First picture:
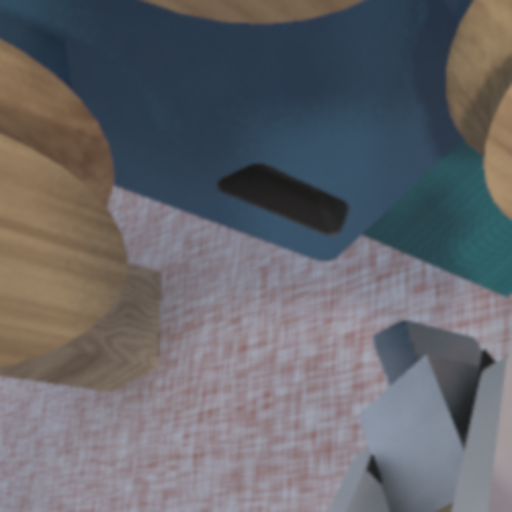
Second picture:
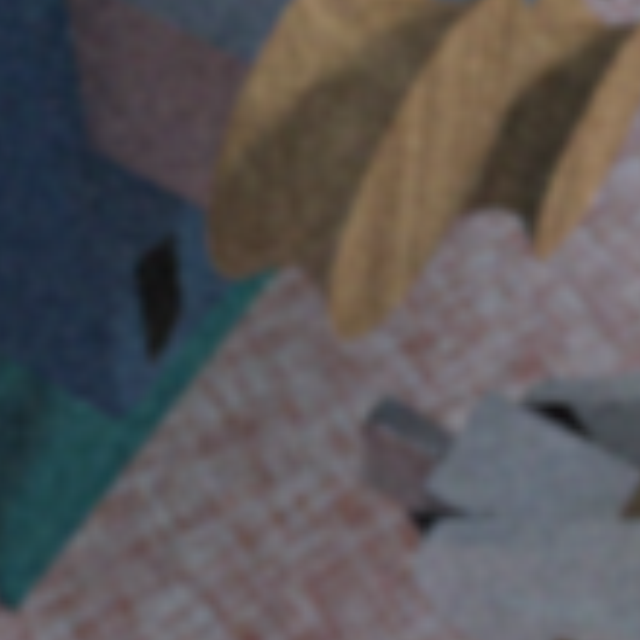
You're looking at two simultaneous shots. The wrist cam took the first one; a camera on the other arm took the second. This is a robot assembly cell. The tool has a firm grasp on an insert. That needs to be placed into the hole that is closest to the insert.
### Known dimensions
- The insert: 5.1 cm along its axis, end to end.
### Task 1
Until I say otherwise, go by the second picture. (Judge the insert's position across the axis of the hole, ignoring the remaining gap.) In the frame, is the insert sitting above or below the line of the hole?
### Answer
Below
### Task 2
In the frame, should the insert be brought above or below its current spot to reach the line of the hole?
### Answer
Above
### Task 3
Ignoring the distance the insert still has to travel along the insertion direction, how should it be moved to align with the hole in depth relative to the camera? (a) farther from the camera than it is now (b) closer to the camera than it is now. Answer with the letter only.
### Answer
b
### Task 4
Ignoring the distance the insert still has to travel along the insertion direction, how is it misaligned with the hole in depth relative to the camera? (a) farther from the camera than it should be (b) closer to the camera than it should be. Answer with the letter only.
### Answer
a
